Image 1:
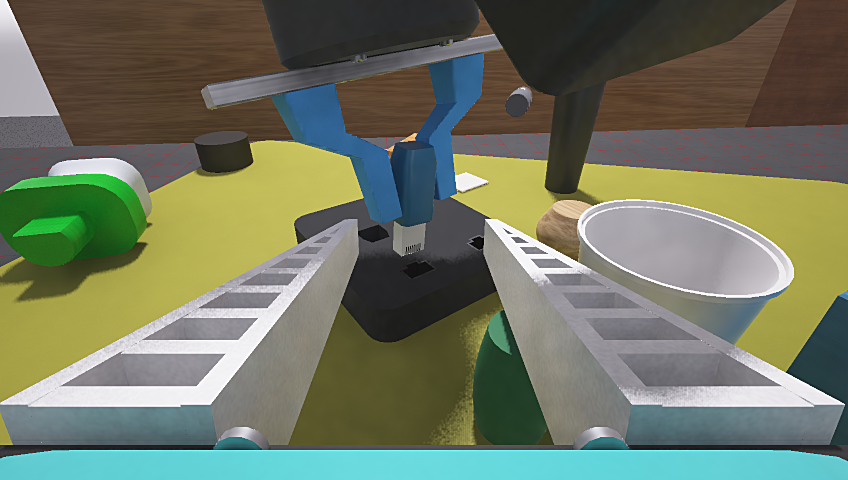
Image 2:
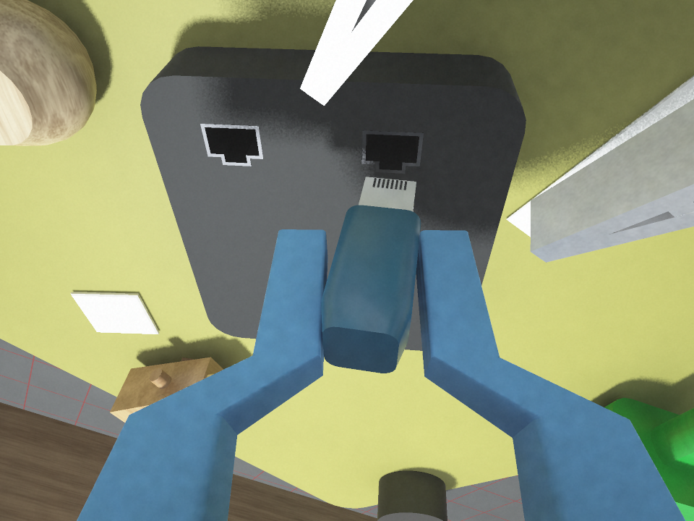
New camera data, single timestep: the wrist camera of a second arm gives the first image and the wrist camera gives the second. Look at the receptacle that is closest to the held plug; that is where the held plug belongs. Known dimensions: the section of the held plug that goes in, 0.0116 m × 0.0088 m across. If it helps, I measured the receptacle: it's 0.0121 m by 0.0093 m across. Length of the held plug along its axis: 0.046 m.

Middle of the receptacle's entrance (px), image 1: (418, 269)
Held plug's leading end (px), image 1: (408, 249)
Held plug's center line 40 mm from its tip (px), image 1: (413, 159)
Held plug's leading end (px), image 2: (390, 190)
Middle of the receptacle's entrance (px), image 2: (391, 148)
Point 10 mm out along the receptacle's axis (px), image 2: (390, 172)
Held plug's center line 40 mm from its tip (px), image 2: (364, 324)
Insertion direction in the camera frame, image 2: [0.09, -0.69, 0.72]
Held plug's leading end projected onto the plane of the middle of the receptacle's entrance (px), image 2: (390, 174)
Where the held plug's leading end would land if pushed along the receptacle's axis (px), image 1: (408, 262)

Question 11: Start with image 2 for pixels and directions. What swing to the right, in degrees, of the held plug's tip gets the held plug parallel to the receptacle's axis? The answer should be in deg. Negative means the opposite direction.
-5

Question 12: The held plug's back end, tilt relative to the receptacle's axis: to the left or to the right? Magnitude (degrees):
Left, 5°

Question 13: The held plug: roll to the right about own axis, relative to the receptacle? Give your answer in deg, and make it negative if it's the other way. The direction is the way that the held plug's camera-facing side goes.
0

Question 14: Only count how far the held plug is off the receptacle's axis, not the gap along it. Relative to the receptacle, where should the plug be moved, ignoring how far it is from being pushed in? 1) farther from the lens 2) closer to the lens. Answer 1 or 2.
2

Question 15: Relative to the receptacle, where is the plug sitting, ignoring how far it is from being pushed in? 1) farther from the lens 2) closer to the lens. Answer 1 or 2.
1

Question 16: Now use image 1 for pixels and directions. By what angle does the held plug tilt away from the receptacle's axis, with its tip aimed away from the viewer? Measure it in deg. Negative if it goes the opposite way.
-3

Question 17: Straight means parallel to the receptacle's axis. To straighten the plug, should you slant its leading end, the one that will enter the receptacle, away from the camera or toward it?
away

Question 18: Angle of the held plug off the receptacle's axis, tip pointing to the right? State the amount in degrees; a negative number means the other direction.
-4

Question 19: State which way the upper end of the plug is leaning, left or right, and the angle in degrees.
Right, 4 degrees
